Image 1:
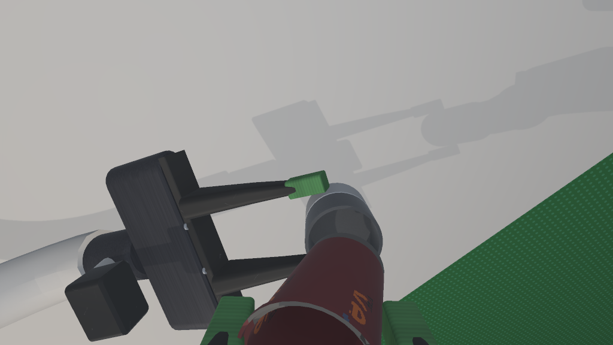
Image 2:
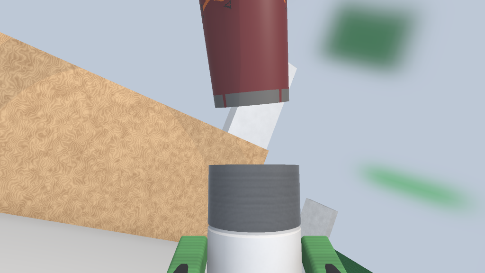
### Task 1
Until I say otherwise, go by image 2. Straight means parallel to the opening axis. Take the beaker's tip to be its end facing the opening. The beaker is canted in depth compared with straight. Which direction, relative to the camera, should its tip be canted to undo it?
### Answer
Toward the camera
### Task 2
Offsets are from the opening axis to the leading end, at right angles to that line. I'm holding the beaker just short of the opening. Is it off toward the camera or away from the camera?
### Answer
It's off toward the camera.
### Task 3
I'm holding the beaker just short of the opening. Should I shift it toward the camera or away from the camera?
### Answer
I should shift it away from the camera.
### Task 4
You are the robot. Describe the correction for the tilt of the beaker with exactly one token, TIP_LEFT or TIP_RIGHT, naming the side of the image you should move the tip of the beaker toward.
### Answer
TIP_LEFT
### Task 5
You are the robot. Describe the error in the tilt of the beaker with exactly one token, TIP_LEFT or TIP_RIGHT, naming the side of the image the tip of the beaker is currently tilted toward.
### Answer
TIP_RIGHT
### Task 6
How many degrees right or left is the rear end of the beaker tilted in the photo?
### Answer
5° left.
